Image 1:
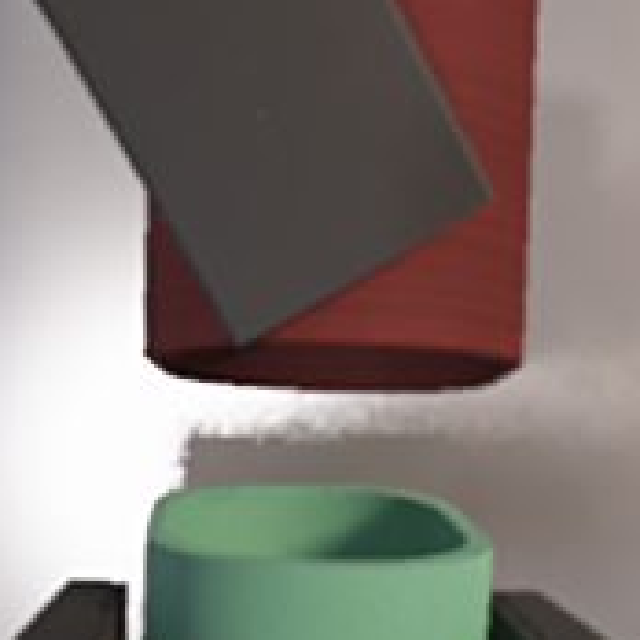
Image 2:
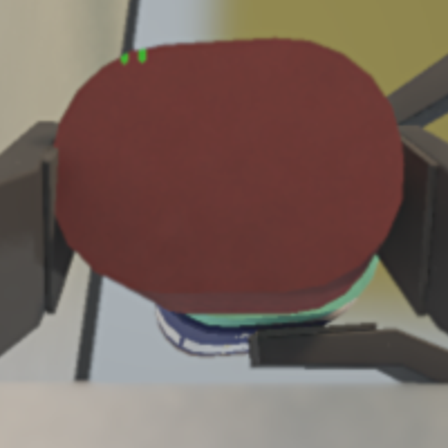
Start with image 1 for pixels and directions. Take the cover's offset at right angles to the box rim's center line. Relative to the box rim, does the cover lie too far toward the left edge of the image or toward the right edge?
It lies too far toward the right edge.
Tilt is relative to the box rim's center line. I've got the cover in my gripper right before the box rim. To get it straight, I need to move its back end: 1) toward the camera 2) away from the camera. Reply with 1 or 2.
1
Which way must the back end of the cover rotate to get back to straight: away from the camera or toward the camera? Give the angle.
Toward the camera, 9.4°
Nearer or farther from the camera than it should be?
farther
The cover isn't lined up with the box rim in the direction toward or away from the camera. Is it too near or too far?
Too far
